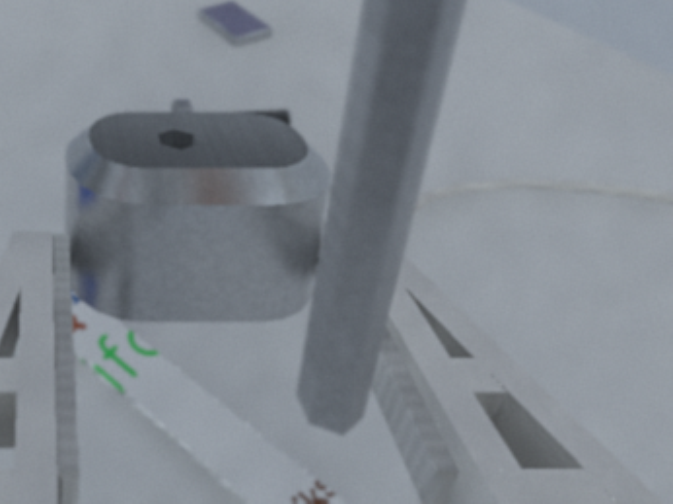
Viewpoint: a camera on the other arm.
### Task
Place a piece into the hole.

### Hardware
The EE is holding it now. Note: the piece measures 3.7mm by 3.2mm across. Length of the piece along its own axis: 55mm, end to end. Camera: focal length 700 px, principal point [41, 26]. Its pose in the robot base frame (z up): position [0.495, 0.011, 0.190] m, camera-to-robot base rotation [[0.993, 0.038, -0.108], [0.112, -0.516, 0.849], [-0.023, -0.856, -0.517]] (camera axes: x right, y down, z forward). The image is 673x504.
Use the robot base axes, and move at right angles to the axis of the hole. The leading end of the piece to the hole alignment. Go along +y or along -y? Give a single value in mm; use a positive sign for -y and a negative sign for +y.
-32
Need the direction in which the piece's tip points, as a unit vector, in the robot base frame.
[0.04, -0.05, -1.00]
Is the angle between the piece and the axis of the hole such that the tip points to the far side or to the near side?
Far side
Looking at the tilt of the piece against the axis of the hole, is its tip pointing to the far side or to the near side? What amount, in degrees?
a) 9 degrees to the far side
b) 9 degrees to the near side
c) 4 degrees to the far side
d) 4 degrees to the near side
a
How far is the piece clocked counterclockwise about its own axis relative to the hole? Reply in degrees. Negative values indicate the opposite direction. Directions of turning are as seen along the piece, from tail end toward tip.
+4
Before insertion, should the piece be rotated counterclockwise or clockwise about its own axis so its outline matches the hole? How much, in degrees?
4 degrees clockwise
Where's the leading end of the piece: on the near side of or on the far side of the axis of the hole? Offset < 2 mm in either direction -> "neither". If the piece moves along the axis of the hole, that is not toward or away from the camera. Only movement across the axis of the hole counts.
Near side
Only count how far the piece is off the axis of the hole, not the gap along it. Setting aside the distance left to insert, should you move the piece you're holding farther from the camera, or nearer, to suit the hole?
Farther
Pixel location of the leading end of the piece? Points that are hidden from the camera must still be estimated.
[328, 407]
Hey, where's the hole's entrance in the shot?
[177, 139]
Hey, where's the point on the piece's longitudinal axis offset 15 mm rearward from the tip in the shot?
[369, 212]
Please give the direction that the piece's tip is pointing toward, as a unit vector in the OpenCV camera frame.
[0.06, 0.88, 0.47]
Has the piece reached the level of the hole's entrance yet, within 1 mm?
Yes
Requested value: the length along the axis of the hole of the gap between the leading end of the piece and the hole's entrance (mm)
0
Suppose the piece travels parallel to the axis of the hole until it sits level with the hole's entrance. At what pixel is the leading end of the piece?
[327, 412]
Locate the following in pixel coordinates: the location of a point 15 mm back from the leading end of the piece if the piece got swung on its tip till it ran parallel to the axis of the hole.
[368, 184]
